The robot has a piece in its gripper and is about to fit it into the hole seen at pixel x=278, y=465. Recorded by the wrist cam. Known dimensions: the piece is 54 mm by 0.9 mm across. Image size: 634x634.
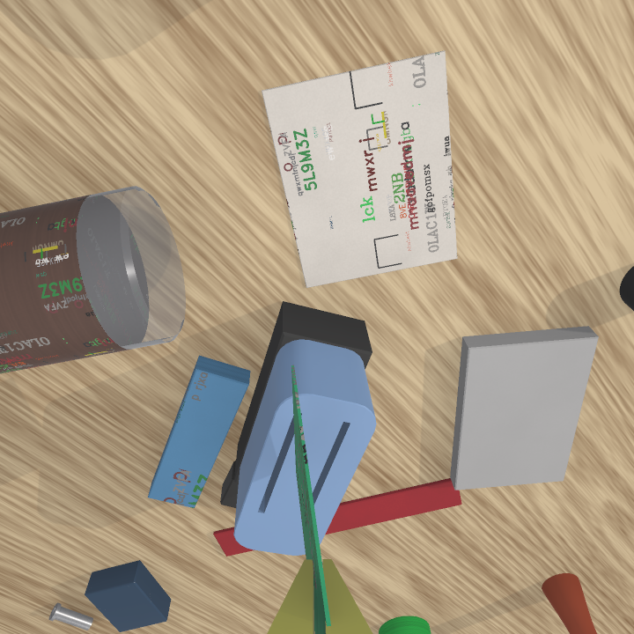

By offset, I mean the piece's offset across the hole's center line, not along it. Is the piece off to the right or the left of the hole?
It's off to the right.
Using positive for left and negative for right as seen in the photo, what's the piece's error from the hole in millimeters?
-6.2 mm
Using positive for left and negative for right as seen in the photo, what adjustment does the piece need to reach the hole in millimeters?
+6.2 mm
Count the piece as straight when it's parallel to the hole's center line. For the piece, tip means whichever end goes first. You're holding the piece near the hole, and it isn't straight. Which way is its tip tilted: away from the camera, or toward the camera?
toward
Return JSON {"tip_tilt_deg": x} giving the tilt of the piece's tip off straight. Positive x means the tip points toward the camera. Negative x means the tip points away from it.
{"tip_tilt_deg": 4.4}
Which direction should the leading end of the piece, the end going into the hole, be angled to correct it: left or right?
right
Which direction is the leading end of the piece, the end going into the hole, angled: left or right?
left
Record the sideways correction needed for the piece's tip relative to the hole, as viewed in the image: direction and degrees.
Right, 4.3°
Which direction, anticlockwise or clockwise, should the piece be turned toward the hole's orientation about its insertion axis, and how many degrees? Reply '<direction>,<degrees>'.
clockwise,17.9
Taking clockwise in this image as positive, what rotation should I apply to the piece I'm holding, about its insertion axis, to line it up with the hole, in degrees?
+17.9°
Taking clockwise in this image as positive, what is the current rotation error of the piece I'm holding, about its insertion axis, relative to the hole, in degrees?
-17.9°
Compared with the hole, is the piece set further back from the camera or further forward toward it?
Further forward
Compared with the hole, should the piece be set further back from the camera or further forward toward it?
Further back
